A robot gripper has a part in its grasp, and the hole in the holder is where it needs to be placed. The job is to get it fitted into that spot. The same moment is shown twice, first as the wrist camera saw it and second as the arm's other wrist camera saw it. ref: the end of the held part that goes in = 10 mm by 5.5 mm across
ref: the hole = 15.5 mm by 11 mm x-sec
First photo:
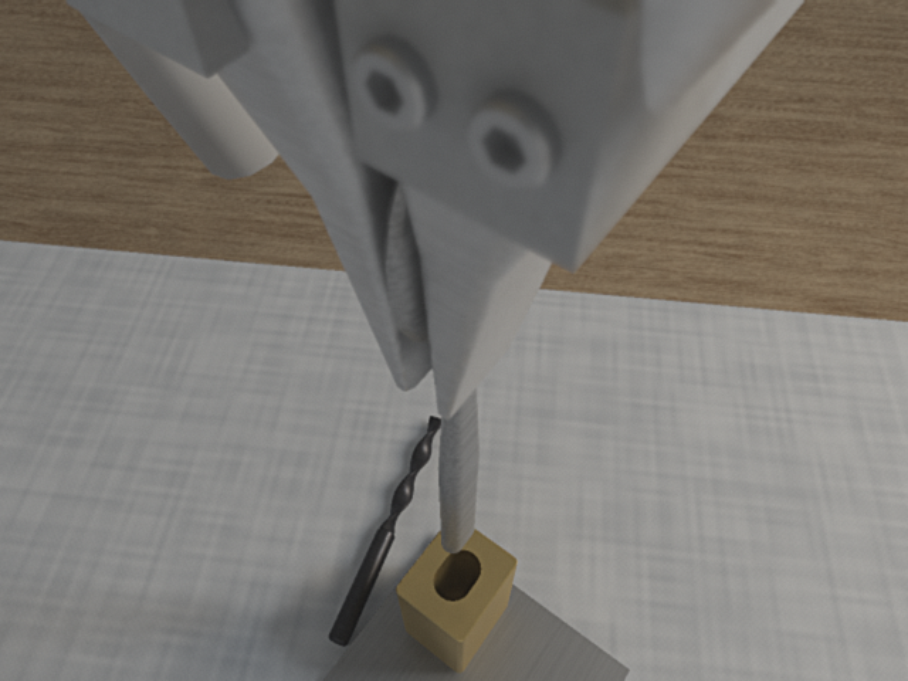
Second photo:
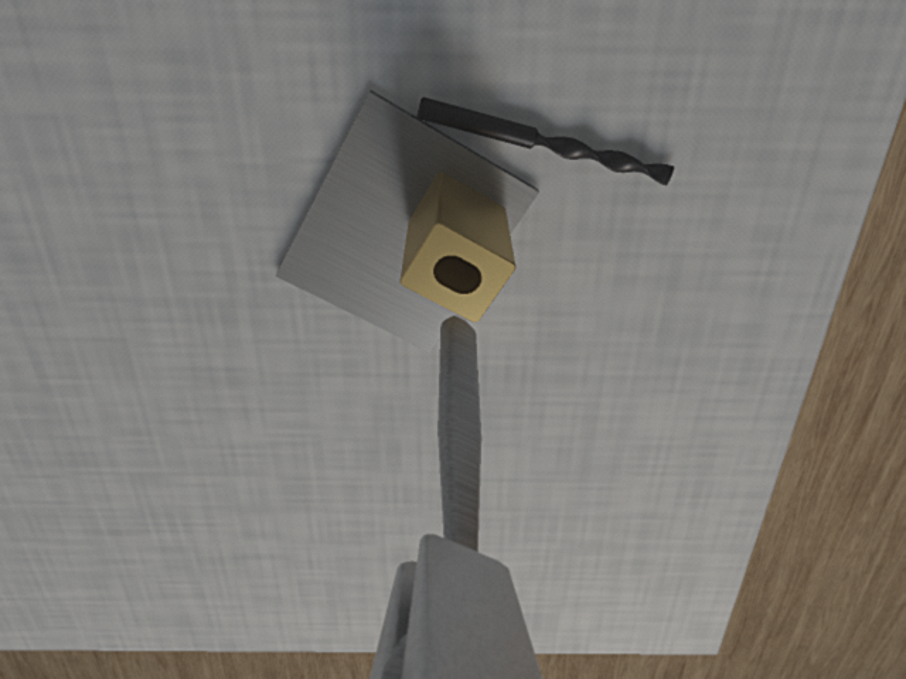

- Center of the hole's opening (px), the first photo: (457, 574)
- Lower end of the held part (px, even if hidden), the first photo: (457, 540)
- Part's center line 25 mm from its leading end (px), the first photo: (458, 502)
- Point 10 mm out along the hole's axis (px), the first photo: (457, 564)
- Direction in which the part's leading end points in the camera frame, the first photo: [0.00, 0.57, 0.82]
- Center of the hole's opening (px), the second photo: (457, 275)
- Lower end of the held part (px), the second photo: (458, 323)
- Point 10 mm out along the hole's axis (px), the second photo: (457, 290)
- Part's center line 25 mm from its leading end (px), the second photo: (458, 375)
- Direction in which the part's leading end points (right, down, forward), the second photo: [0.00, -0.52, 0.85]
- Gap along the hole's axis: 29.1 mm
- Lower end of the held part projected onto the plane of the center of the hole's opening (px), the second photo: (457, 275)
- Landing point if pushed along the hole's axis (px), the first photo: (457, 574)
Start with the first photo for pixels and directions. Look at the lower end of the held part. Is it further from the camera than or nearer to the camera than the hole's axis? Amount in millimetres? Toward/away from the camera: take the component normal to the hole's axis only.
0.0 mm
